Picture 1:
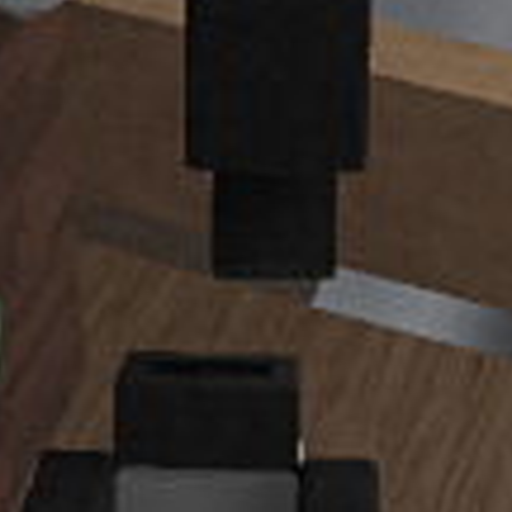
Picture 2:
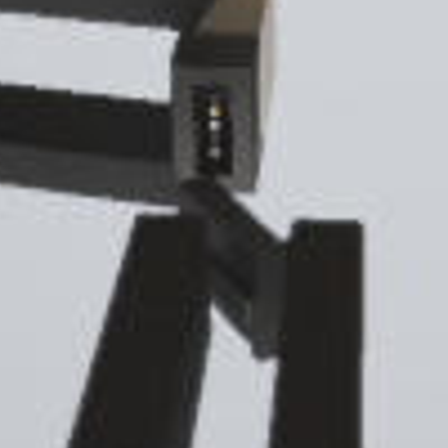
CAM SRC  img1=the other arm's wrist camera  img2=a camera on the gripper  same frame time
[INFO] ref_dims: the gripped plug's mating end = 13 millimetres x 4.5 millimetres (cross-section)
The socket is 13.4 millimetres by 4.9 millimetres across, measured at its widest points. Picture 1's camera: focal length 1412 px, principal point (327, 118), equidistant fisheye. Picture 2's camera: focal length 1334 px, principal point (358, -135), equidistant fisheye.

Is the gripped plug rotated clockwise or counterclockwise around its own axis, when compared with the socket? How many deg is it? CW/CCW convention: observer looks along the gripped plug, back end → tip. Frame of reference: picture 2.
0°

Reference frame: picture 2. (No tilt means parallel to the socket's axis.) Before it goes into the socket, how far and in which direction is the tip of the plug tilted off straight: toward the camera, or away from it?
10° away from the camera

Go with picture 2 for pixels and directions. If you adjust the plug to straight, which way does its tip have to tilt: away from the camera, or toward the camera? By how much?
Toward the camera, 10 degrees

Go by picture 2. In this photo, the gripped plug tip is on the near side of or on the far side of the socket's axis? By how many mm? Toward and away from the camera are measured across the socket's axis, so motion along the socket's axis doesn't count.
7.0 mm to the far side

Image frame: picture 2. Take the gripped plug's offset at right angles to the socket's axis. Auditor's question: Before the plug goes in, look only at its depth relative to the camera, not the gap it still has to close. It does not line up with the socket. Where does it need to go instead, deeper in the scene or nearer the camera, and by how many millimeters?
Nearer the camera, 7.0 mm

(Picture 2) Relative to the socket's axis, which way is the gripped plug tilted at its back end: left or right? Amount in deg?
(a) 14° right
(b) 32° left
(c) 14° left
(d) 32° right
d
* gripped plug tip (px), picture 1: (274, 273)
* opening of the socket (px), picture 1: (209, 368)
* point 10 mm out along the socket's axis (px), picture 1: (209, 279)
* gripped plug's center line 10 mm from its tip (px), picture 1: (275, 182)
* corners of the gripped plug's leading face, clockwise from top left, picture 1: (210, 267), (337, 266), (337, 279), (213, 279)
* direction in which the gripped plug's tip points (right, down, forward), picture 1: [0.01, 0.92, -0.39]
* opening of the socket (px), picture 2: (213, 131)
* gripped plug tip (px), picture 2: (194, 222)
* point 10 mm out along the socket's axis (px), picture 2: (204, 170)
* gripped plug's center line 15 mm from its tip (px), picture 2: (251, 279)
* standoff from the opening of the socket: 11.2 mm
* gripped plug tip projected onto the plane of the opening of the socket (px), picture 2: (204, 177)
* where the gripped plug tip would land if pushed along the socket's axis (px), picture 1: (273, 374)
